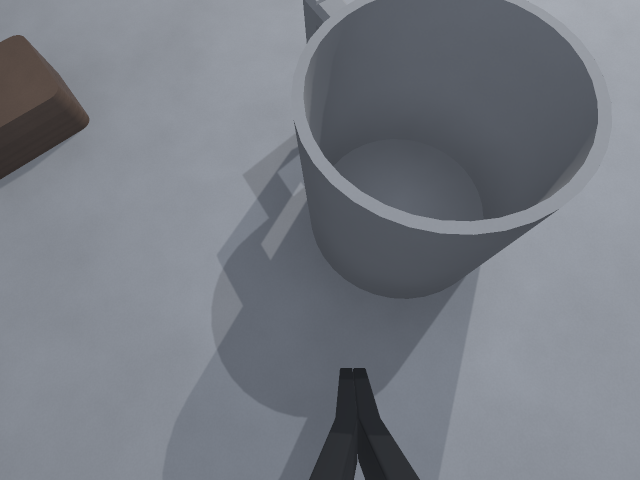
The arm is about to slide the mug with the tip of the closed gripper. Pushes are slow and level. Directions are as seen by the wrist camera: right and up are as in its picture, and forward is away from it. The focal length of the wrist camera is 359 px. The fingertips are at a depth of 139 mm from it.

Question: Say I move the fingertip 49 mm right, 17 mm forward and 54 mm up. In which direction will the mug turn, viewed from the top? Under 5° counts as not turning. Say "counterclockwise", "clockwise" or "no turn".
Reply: counterclockwise
